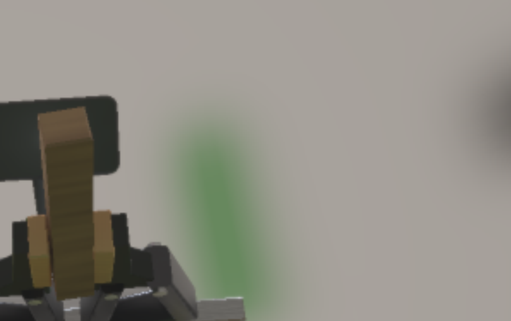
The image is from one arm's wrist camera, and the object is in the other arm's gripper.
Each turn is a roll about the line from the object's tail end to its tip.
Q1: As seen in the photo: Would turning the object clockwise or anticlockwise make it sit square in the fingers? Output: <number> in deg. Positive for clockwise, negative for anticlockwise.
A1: 6
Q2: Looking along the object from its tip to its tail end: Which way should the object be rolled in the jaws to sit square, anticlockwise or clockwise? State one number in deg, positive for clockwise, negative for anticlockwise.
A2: 6
